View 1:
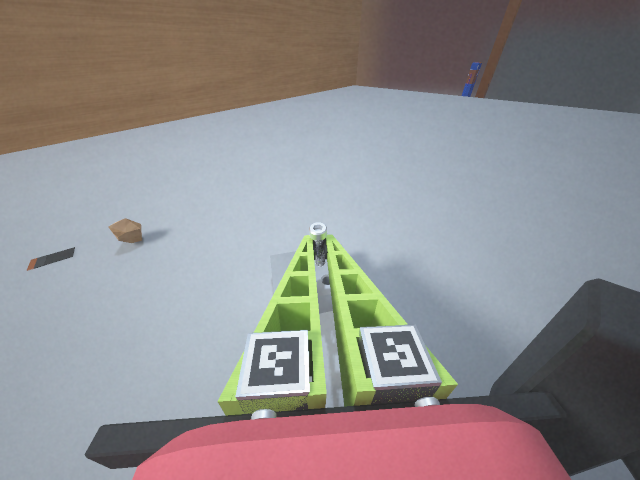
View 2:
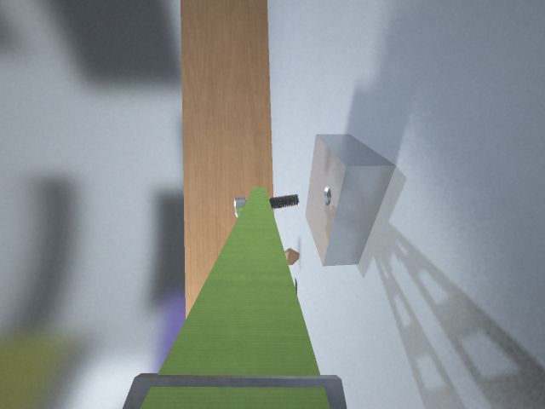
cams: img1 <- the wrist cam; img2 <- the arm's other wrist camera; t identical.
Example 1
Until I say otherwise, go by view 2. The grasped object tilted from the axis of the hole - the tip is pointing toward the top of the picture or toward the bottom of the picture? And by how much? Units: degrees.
5° up
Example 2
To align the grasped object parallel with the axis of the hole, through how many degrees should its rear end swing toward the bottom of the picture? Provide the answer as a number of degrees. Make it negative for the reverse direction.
-5
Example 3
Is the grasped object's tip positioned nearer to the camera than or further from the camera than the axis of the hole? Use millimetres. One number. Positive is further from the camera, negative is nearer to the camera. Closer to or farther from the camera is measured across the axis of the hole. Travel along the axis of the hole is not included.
5
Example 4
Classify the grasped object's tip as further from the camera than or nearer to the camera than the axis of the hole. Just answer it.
further
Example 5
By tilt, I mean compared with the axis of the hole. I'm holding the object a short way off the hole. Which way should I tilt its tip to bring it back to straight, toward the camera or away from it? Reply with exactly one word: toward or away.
toward
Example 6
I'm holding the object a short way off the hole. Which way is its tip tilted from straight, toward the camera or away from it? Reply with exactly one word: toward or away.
away
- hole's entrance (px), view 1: [327, 279]
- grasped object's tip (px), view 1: [320, 263]
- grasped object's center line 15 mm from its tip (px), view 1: [319, 245]
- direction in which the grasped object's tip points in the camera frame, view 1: [0.05, 0.70, 0.71]
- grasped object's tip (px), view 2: [297, 200]
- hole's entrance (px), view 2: [327, 195]
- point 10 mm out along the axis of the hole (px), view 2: [305, 196]
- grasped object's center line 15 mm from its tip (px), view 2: [265, 204]
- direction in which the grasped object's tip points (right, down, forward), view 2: [0.99, -0.12, 0.10]
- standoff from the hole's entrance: 12 mm
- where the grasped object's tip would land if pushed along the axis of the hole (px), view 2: [324, 199]
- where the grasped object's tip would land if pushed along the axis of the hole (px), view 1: [320, 276]
